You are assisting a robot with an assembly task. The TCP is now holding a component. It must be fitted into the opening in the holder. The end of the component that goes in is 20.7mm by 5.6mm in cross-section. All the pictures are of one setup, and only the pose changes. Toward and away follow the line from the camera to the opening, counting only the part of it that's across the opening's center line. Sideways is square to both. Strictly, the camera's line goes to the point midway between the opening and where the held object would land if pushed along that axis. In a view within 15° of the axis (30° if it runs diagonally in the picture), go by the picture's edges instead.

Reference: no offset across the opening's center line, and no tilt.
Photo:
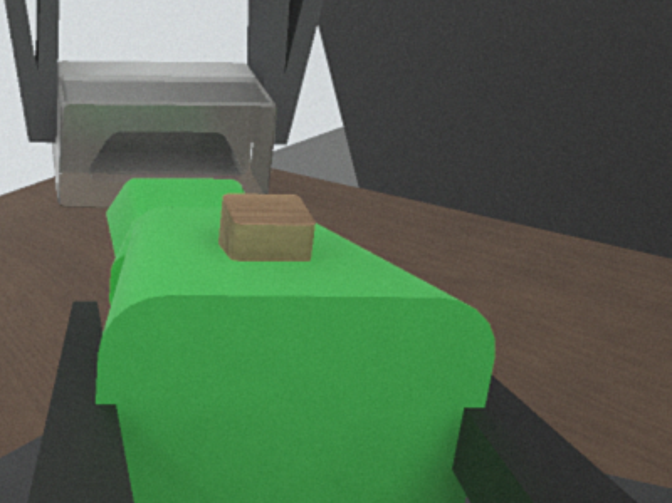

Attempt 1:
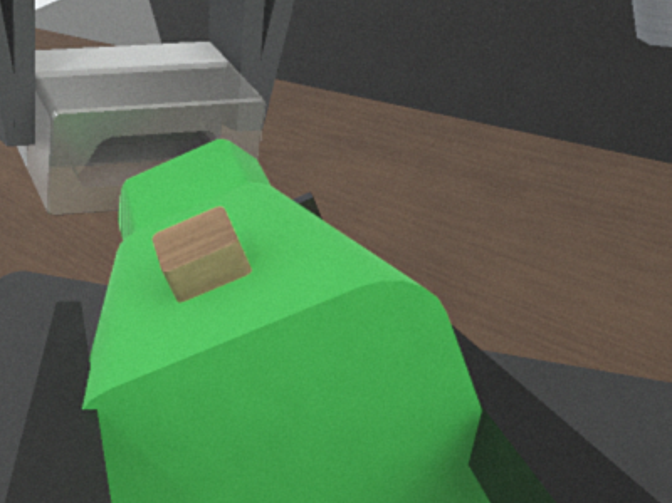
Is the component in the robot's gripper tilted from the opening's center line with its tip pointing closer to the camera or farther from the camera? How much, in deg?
8° farther
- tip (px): (179, 174)
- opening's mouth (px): (156, 158)

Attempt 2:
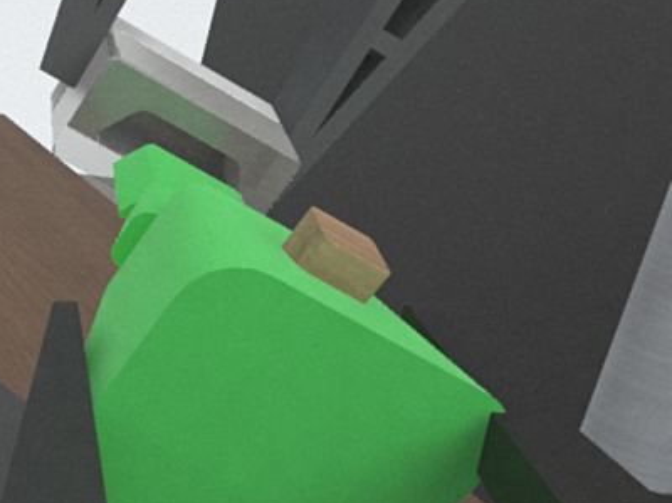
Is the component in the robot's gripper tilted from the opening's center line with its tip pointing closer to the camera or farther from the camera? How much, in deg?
0°
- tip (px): (184, 182)
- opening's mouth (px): (177, 158)

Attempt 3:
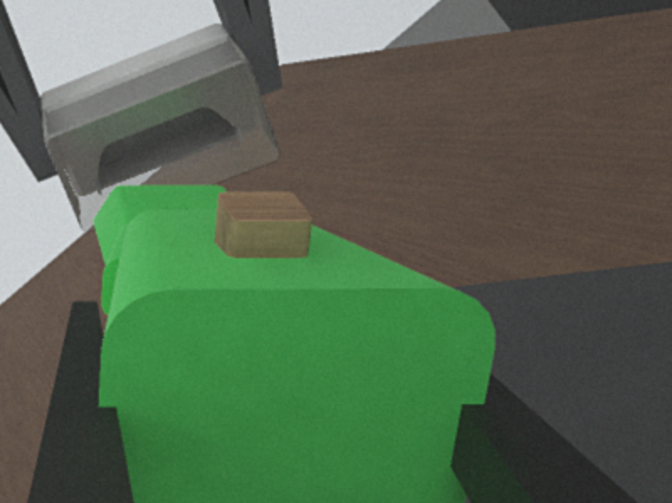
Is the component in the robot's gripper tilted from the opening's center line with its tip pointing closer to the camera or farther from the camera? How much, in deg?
1° farther
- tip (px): (167, 202)
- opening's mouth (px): (163, 149)
